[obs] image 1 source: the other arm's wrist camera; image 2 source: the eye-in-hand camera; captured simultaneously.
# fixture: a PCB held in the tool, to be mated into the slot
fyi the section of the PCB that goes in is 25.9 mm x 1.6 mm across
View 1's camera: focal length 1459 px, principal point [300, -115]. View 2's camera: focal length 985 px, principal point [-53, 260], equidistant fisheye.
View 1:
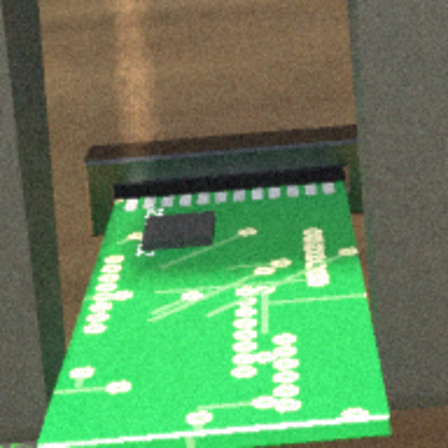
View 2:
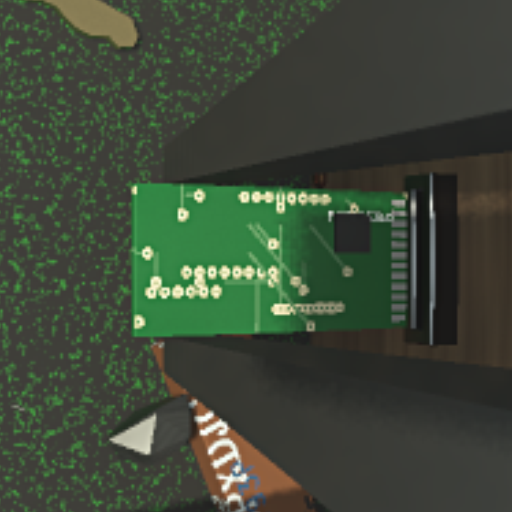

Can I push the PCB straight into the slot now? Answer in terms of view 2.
Yes. It's lined up and straight, so push it straight in.
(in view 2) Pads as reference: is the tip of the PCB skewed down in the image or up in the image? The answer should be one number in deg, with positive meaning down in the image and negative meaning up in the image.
0
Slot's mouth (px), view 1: [229, 188]
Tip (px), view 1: [230, 197]
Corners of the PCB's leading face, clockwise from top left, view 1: [115, 200], [343, 181], [344, 195], [116, 214]
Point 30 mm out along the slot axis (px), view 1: [223, 282]
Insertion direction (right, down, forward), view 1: [-0.03, -0.09, 1.00]
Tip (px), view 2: [405, 260]
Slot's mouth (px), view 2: [417, 259]
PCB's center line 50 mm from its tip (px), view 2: [178, 260]
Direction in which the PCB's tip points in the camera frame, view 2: [0.98, 0.00, 0.22]
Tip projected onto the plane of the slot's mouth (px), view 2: [417, 260]
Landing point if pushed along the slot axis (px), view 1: [231, 189]
